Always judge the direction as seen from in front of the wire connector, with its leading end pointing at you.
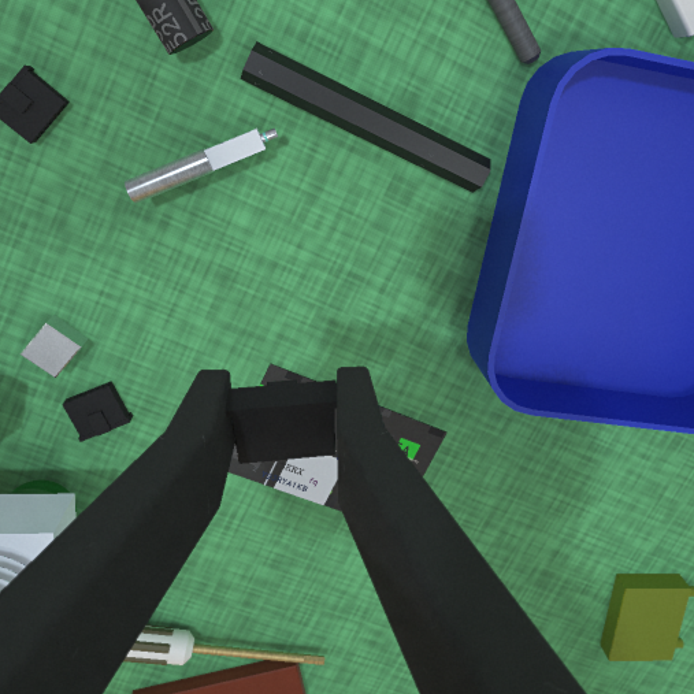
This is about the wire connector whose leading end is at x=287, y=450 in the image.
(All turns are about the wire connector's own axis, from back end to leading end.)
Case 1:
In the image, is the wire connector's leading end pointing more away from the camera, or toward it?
away

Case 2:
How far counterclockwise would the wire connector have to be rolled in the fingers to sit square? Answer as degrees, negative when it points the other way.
4
